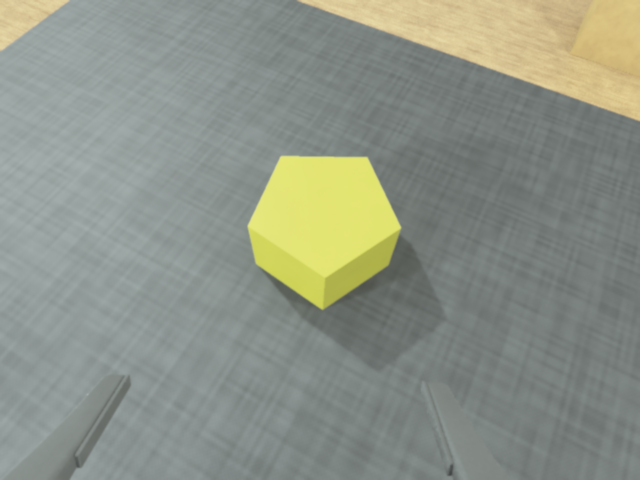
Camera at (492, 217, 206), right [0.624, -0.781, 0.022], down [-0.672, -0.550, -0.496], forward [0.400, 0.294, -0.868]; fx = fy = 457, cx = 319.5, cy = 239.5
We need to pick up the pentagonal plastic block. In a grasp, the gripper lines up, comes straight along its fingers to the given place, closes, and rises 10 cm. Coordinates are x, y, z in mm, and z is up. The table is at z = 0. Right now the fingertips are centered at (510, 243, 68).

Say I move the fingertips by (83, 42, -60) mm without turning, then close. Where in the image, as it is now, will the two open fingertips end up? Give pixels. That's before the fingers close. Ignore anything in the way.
(244, 223) and (412, 228)

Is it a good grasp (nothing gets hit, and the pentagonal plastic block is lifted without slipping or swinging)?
Yes

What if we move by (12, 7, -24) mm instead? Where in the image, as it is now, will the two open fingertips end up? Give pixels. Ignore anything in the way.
(169, 355) and (409, 361)
